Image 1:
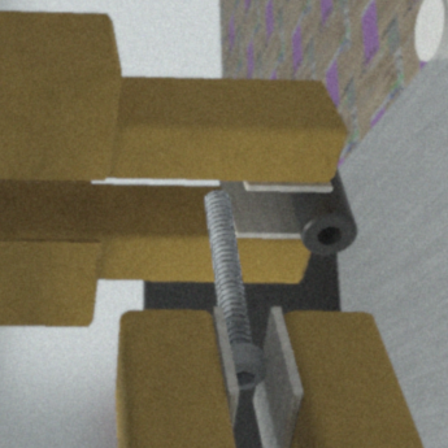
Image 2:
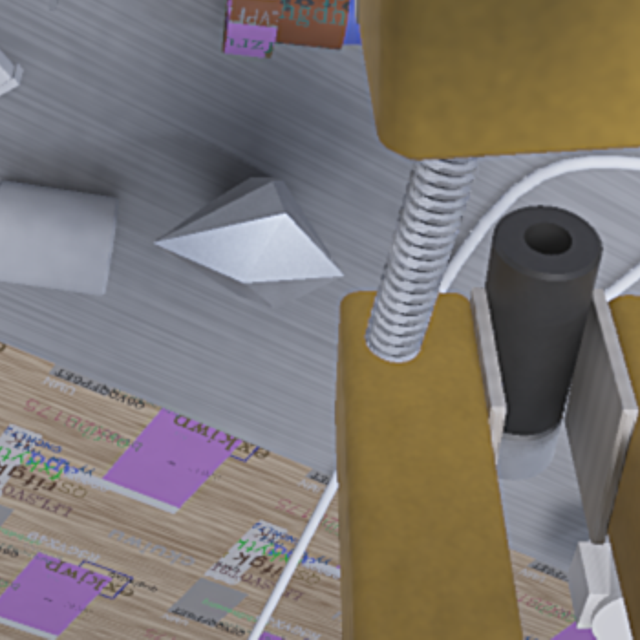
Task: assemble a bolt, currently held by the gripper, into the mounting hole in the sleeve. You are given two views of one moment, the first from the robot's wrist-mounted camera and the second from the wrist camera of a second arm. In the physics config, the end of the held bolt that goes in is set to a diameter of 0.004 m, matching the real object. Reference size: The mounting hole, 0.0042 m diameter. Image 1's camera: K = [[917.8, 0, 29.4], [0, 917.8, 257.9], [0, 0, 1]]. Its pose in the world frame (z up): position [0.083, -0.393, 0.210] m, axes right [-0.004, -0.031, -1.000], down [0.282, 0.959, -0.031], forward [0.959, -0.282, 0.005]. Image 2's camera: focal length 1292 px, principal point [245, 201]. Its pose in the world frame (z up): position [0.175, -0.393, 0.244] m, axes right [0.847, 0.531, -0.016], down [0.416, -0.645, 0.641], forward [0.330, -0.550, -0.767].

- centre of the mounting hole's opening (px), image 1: [329, 235]
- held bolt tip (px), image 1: [217, 198]
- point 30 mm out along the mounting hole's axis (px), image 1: [366, 361]
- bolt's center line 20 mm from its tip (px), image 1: [231, 299]
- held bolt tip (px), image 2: [392, 342]
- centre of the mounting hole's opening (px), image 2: [548, 238]
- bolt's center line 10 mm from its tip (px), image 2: [424, 234]
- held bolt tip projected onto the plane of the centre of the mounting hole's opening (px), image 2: [381, 453]
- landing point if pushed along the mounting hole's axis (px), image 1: [210, 152]
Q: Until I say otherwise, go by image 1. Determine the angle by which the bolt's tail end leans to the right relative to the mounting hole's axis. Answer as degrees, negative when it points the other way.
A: -1
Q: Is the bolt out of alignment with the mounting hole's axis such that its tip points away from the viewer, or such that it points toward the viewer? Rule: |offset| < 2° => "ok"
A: toward
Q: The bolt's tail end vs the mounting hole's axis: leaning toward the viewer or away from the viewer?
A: away
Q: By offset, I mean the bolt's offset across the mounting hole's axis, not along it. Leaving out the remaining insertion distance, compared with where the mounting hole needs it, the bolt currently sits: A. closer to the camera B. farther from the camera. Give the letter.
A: A
